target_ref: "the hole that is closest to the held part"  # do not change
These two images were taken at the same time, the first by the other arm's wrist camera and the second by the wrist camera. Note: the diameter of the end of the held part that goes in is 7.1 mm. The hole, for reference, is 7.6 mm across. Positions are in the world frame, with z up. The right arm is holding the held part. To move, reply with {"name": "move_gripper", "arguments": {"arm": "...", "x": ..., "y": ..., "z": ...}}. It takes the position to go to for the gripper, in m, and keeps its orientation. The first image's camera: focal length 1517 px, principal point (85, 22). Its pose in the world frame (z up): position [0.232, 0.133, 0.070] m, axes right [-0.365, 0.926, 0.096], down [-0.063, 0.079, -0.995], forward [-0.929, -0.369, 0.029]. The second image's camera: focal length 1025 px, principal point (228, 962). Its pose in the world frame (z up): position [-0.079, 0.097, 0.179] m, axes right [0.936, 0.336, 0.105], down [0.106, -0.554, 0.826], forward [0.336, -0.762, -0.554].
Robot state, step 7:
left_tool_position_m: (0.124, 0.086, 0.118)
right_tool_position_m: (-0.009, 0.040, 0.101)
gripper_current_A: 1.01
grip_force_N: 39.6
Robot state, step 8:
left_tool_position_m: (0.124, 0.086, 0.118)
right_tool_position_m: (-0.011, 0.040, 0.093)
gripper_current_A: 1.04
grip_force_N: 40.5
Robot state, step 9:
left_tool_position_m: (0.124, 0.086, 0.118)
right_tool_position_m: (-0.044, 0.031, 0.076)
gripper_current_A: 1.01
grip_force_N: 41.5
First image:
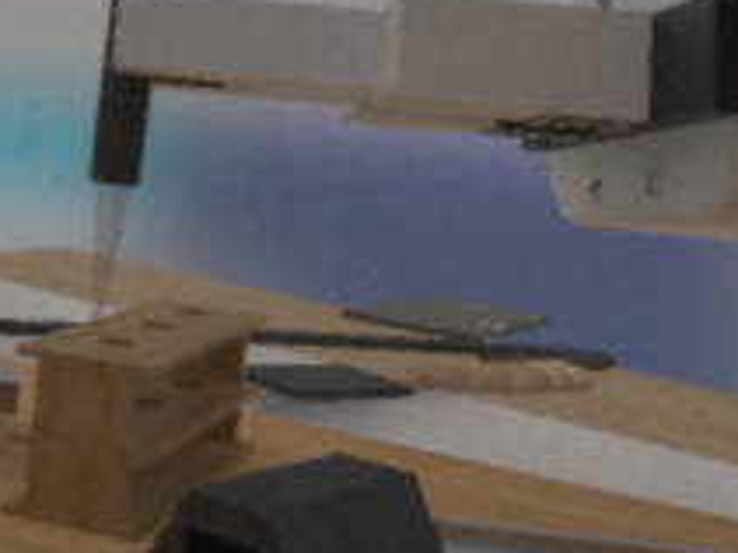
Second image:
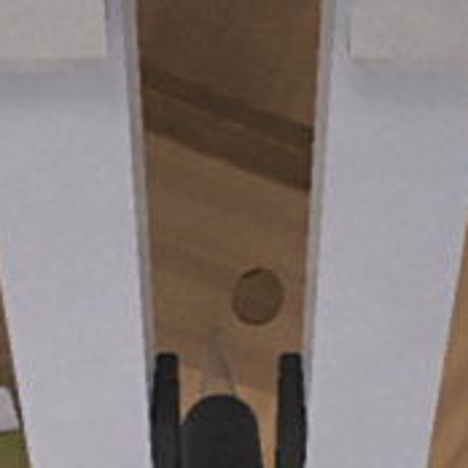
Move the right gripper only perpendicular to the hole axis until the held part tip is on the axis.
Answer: {"name": "move_gripper", "arguments": {"arm": "right", "x": -0.039, "y": 0.037, "z": 0.076}}

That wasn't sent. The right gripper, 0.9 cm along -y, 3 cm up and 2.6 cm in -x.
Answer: {"name": "move_gripper", "arguments": {"arm": "right", "x": -0.070, "y": 0.022, "z": 0.106}}

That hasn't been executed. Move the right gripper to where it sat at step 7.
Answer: {"name": "move_gripper", "arguments": {"arm": "right", "x": -0.009, "y": 0.040, "z": 0.101}}
